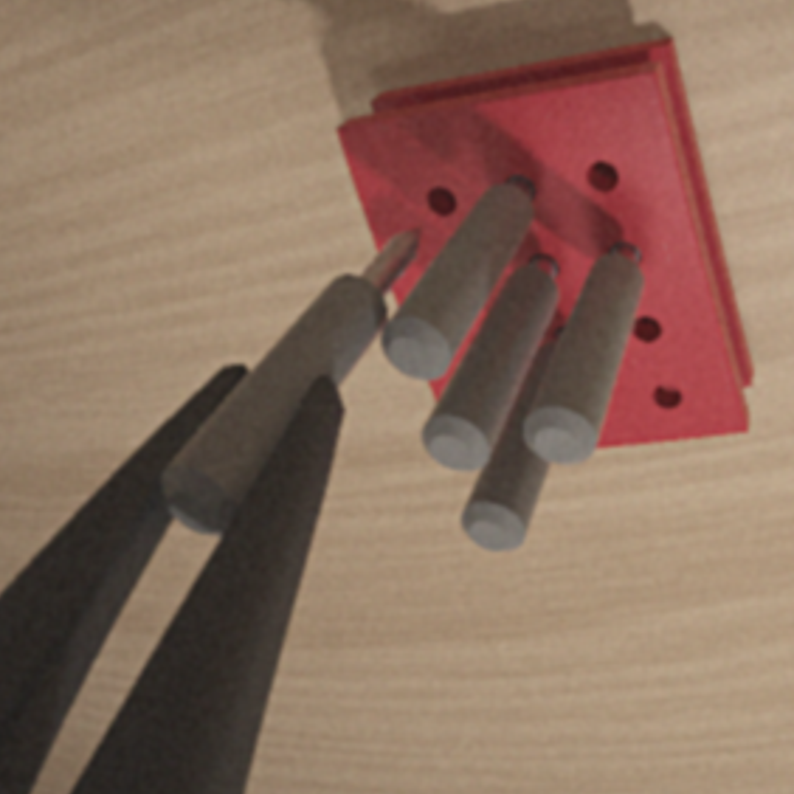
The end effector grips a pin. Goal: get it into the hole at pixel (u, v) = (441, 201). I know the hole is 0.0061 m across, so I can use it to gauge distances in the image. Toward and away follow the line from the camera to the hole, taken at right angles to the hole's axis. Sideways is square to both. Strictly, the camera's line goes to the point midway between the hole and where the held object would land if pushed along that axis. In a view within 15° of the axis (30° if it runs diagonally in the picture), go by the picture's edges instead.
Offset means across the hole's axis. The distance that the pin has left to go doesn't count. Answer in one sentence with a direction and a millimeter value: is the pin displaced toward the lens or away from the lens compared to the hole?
It is displaced 6 mm toward the lens.
